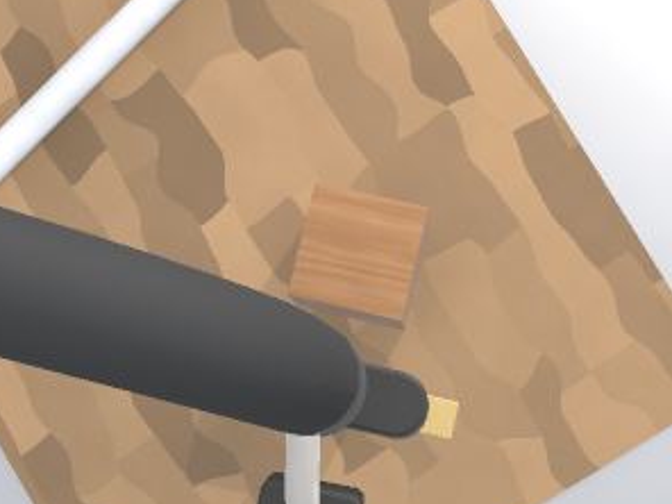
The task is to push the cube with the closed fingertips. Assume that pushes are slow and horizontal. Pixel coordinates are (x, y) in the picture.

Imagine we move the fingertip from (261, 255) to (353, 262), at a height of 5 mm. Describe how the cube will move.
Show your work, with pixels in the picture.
In the picture, it goes mostly right.
The center of mass is at (361, 258). Projected to the push's height, it's at (363, 263).
The push's line passes through the center of mass.
Pushing right, through the center of mass, slides it with almost no turn.
Answer: It slides along with almost no turn.
